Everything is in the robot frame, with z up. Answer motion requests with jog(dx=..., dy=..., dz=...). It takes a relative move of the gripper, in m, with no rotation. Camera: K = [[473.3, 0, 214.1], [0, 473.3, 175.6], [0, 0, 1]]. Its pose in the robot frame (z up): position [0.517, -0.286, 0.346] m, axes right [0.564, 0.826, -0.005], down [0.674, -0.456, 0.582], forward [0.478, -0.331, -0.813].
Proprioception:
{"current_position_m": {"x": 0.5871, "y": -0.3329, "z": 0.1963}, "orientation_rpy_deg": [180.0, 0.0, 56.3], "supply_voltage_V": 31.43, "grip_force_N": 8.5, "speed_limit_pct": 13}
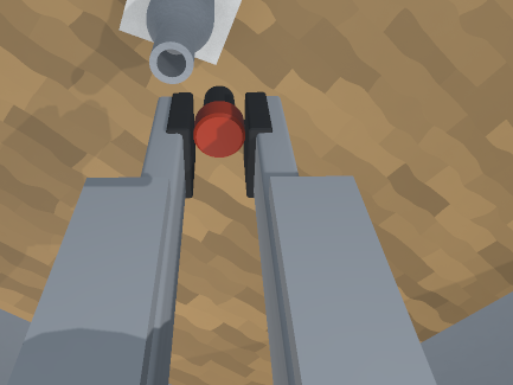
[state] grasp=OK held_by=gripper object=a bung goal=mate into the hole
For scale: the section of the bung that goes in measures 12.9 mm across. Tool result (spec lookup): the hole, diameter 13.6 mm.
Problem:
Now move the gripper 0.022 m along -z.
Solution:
jog(dx=0.0000, dy=0.0000, dz=-0.0220)
